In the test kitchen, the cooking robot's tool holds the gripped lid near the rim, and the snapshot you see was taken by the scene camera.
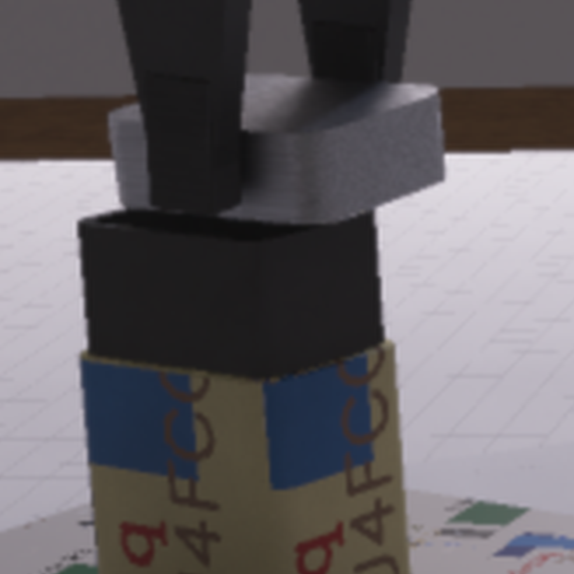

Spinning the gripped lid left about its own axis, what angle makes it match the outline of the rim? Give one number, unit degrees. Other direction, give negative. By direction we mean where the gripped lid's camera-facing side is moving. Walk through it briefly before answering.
Across its lower end, its midline runs from (175, 181) to (395, 201)
Matched to the rim, that would run from (177, 180) to (392, 202)
So it's rolled about 2° right
Answer: 2
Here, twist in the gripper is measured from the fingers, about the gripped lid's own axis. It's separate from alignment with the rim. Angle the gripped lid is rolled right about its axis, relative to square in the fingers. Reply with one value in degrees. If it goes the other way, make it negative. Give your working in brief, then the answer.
Across its lower end, its midline runs from (175, 181) to (395, 201)
Square in the fingers, that would run from (166, 184) to (403, 198)
So it's rolled about 5° left
Answer: -5
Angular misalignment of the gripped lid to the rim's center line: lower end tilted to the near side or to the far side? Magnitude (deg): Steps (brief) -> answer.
If it were straight, the gripped lid would be seen about 80° from end-on
It's seen about 77° from end-on
Its top leans 80 - 77 = 3° to the near side, so its lower end points to the far side
Answer: Far side, 3 degrees
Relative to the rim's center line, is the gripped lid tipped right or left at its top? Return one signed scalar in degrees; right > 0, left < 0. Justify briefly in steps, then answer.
Lower end at (282, 191)
10 mm back along its center line: (276, 137)
If it were straight, that would be at (278, 136)
The difference has a component of 2.2 px left
At about 5.59 px/mm, that's 2.2 / 5.59 = 0.4 mm
Its top leans asin(0.4 / 10) = 2° that way, so its lower end points right
Answer: -2
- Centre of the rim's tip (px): (225, 215)
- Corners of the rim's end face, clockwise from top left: (64, 222), (196, 189), (387, 208), (258, 243)
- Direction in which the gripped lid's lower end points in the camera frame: [0.08, 0.96, 0.27]
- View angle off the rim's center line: 80 degrees
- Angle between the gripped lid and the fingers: 4 degrees
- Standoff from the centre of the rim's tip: 5.6 mm
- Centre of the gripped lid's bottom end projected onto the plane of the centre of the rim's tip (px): (284, 221)
